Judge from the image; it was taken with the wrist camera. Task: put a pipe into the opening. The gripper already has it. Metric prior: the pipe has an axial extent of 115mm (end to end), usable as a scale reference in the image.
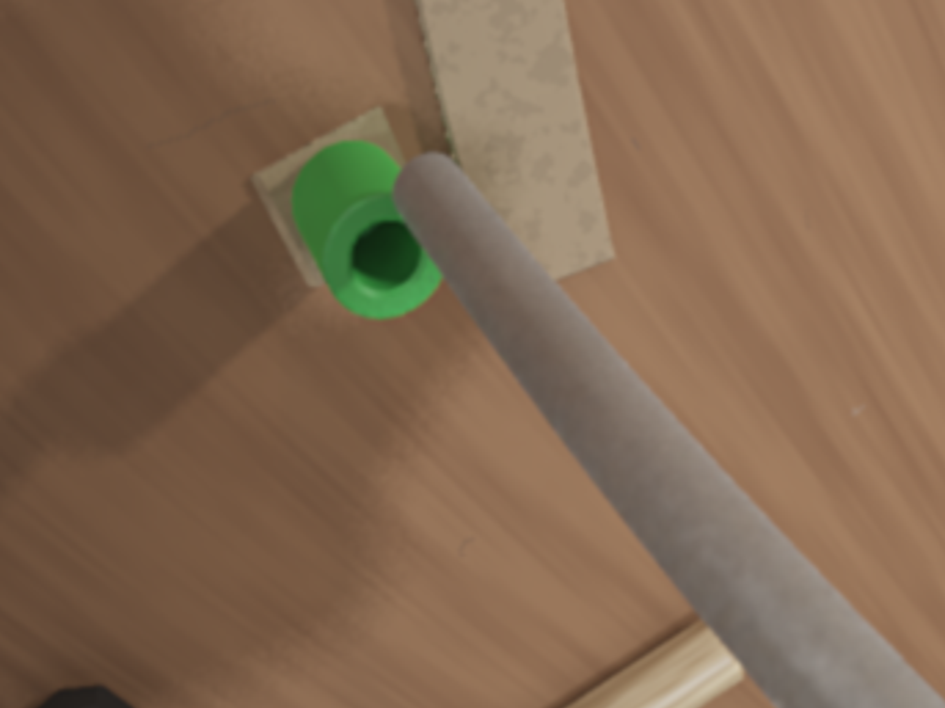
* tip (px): [427, 188]
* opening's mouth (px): [387, 257]
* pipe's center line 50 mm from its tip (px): [648, 466]
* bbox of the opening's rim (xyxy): [352, 221, 422, 293]
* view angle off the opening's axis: 25.9°
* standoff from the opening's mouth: 3 mm
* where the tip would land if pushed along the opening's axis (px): [418, 178]
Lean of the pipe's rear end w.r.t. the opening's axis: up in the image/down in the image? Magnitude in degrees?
down, 6.0°
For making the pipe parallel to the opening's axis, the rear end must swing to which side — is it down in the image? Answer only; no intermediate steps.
no
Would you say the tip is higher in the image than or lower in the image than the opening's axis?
higher
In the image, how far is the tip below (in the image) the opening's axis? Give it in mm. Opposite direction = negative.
-7
